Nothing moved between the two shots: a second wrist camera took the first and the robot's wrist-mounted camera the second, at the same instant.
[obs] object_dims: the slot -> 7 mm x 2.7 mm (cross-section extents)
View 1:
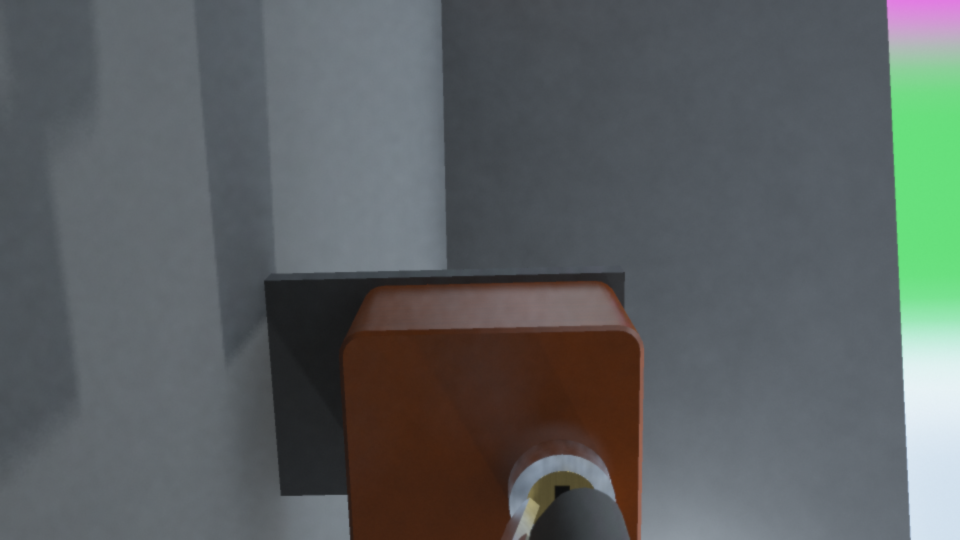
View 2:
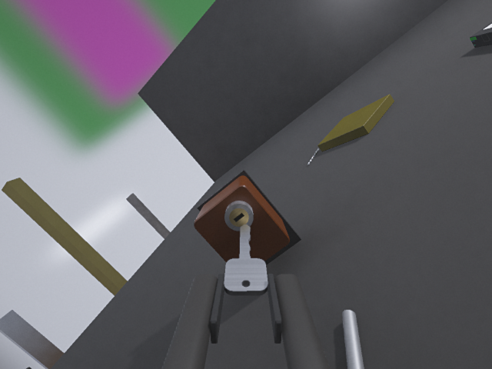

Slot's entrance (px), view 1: (562, 504)
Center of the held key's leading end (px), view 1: (525, 509)
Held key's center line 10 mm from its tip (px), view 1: (516, 530)
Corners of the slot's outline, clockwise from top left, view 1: (554, 485), (570, 485), (570, 522), (554, 523)
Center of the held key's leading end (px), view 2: (245, 225)
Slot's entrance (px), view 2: (238, 217)
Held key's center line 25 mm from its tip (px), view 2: (245, 253)
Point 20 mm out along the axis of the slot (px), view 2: (237, 230)
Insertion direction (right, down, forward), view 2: [0.00, -0.22, 0.98]
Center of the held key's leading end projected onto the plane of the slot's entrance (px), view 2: (245, 224)
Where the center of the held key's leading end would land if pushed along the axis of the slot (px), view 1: (524, 505)

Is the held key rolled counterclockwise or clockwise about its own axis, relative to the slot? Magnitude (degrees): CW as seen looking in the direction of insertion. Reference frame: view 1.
39° clockwise

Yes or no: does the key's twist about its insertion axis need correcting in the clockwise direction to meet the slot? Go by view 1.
No

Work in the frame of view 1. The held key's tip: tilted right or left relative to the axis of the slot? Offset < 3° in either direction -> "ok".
Right

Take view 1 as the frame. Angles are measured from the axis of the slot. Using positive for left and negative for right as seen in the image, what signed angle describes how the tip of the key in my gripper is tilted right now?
-10°

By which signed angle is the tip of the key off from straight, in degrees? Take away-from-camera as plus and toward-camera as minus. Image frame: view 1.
+9°

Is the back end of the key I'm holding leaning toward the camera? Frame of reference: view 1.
Yes.

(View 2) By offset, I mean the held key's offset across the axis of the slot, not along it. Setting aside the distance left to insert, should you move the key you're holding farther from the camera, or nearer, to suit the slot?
Nearer

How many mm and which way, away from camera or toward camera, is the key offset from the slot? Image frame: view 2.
4.9 mm away from the camera.

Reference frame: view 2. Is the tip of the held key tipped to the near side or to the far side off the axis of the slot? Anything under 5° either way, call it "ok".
Near side

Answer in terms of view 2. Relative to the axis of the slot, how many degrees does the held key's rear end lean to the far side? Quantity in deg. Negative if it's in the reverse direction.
13
